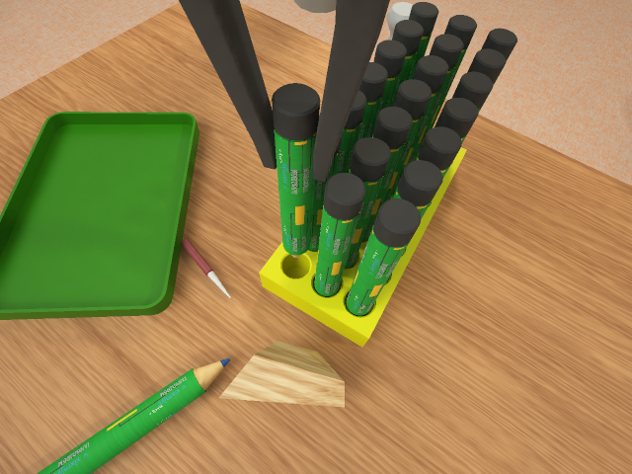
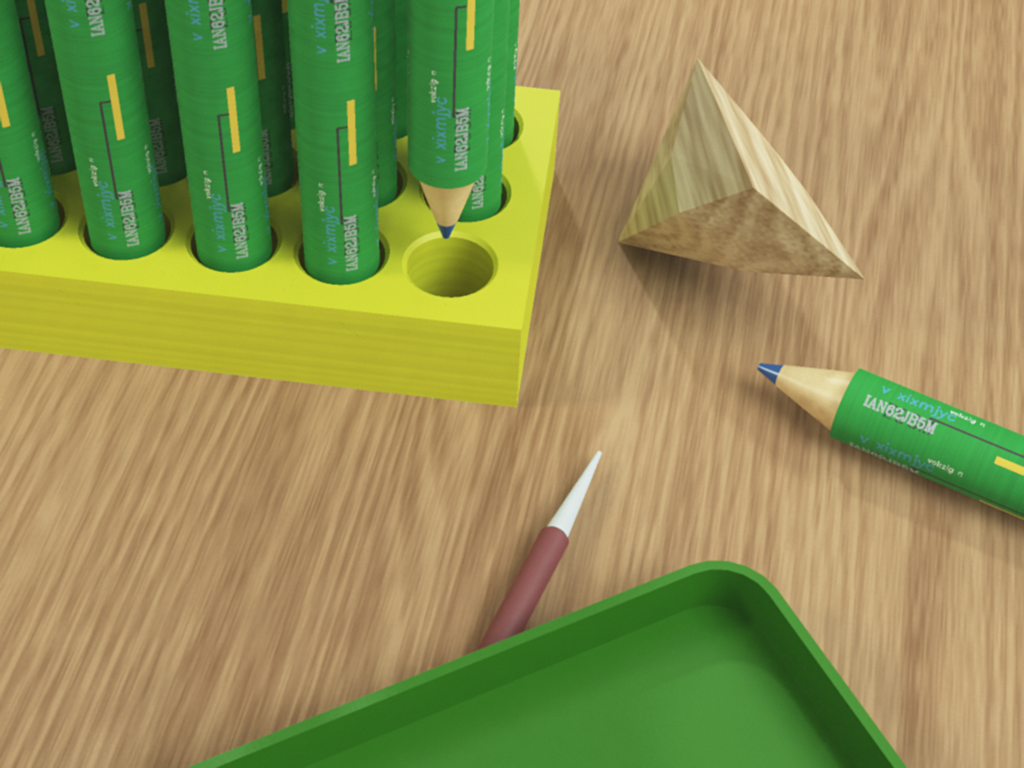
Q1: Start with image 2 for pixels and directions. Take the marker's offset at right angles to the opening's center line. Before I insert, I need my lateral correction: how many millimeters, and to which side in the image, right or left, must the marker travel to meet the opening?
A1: 1 mm, right
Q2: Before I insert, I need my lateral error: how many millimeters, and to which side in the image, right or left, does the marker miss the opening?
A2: 1 mm, left
